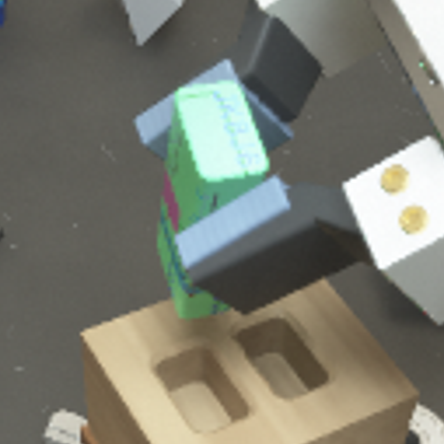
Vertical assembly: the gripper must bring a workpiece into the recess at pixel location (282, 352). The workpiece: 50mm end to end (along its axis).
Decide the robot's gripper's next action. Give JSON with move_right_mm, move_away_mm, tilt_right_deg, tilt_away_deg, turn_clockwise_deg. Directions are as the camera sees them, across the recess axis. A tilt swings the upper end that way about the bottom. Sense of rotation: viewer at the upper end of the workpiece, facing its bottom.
{"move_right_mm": 20.0, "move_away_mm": -8.6, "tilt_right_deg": -5, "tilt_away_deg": 14, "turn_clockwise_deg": -13}

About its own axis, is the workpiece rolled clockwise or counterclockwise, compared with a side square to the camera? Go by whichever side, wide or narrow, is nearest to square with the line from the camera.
counterclockwise

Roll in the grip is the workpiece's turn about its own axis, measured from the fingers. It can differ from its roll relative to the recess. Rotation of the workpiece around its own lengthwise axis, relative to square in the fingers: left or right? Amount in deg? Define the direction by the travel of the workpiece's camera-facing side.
1 degree left

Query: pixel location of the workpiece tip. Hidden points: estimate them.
(194, 274)

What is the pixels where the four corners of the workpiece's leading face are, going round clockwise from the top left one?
(157, 240), (207, 231), (232, 309), (180, 319)

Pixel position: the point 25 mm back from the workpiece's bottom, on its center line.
(206, 209)

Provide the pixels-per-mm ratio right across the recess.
4.7

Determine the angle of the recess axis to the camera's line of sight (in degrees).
41

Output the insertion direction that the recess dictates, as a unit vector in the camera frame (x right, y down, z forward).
[-0.03, 0.55, 0.83]

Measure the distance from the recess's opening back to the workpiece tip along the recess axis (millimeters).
12.5

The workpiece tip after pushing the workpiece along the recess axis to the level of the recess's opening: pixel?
(193, 314)

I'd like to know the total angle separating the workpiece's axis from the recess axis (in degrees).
15
